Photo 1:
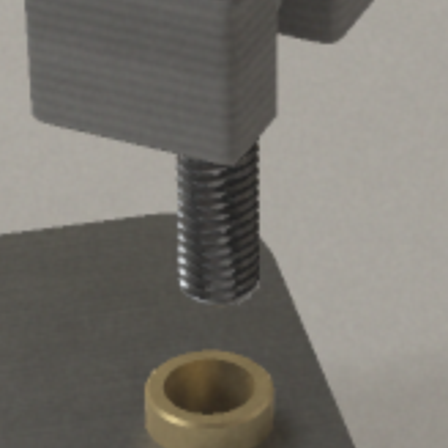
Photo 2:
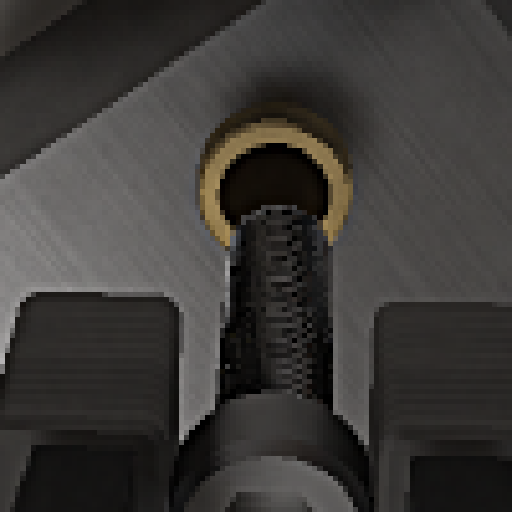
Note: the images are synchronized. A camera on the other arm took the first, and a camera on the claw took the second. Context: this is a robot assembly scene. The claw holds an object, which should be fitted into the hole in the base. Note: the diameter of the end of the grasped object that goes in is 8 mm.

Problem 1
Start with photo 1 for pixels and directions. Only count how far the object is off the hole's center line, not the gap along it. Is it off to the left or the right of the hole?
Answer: right
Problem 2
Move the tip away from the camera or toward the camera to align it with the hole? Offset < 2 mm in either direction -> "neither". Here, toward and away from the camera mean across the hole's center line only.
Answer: neither
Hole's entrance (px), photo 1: (209,386)
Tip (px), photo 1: (219,284)
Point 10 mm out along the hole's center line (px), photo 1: (207,304)
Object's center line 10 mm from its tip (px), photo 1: (218,197)
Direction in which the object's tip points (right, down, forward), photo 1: [0.03, 0.80, 0.60]
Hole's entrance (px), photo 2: (274,195)
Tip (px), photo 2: (279,250)
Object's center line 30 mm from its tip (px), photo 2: (272,468)
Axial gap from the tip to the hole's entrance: 13.1 mm
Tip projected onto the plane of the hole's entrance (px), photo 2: (281,178)
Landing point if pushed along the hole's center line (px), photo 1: (221,393)
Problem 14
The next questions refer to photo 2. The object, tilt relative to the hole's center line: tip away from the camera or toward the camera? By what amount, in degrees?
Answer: 0°
